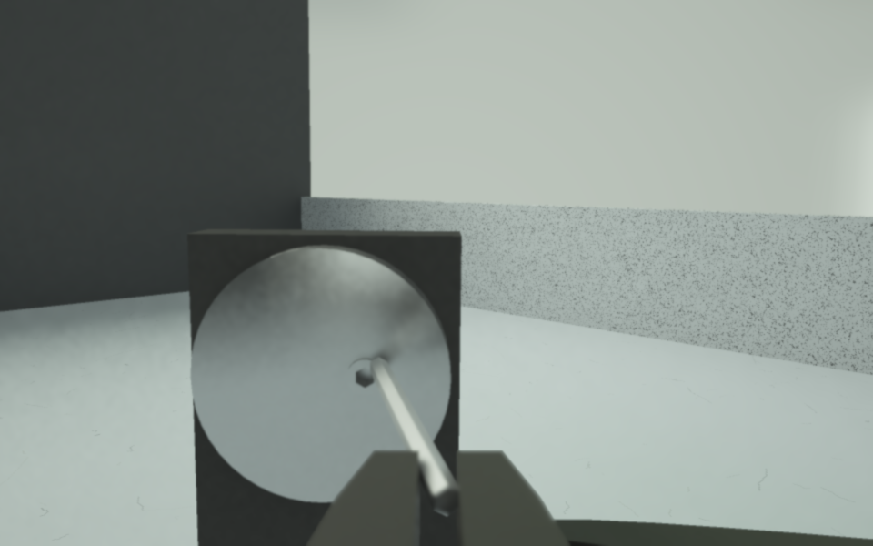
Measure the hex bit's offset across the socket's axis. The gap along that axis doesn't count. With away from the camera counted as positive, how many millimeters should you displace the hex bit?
3.5 mm

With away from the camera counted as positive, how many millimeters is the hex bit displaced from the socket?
-3.5 mm

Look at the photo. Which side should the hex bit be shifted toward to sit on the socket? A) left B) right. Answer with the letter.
A

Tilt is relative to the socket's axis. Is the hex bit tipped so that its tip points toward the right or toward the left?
Its tip points toward the left.

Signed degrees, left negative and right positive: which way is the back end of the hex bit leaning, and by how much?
+11°
